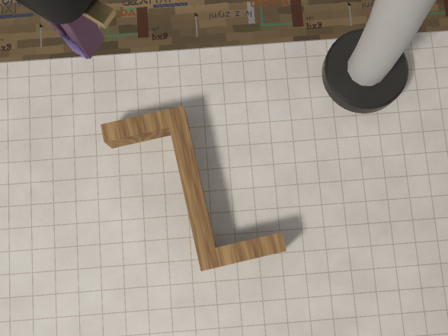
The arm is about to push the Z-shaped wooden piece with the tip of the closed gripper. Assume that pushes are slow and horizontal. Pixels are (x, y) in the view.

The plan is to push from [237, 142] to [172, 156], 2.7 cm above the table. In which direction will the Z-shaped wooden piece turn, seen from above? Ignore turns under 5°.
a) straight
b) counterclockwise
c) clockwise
b

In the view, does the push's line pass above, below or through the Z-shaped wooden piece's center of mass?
Above it

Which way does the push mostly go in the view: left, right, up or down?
left
